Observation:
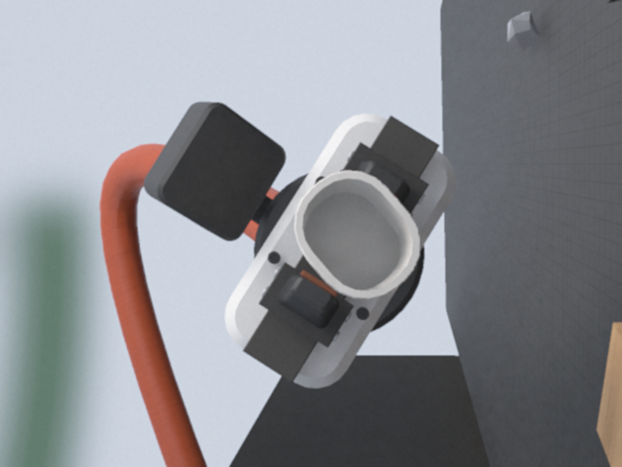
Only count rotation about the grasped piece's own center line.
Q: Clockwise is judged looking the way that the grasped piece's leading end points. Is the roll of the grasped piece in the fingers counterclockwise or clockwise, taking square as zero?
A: counterclockwise
